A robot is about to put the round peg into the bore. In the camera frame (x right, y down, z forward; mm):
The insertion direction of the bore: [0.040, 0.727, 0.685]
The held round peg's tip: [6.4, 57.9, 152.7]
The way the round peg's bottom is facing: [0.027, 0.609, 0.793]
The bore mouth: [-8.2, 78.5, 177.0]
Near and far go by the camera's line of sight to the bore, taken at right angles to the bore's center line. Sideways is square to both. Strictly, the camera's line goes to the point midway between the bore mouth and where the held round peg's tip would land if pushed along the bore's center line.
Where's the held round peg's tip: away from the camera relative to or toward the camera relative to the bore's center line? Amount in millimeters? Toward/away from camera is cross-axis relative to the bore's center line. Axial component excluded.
toward, 5.1 mm
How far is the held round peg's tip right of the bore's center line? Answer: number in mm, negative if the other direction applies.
+15.4
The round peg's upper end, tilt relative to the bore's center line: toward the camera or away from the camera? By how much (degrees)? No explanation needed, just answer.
toward, 9.2°
